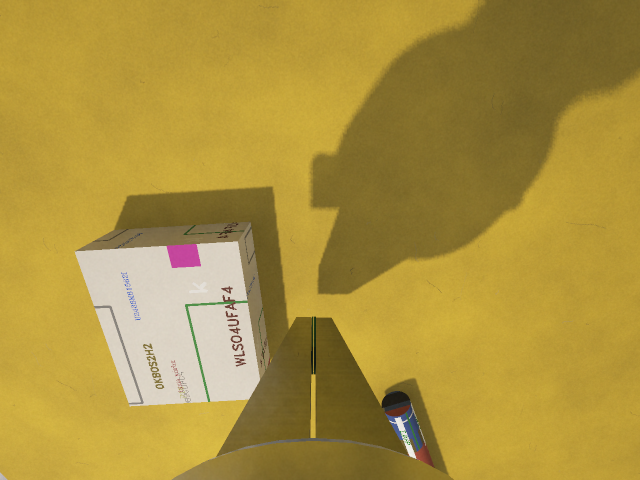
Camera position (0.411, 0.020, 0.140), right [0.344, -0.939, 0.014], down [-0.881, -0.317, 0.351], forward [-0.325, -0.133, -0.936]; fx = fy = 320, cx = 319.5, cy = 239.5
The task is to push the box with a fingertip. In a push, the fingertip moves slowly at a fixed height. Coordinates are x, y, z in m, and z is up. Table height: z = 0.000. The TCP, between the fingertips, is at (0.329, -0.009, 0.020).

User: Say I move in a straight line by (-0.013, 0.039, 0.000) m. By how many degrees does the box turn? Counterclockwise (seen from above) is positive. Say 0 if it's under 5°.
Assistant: 0

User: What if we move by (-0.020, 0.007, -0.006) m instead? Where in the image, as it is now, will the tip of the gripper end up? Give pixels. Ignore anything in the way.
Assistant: (286, 351)

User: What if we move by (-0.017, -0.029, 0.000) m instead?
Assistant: (359, 374)

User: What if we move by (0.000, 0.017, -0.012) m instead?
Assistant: (279, 303)
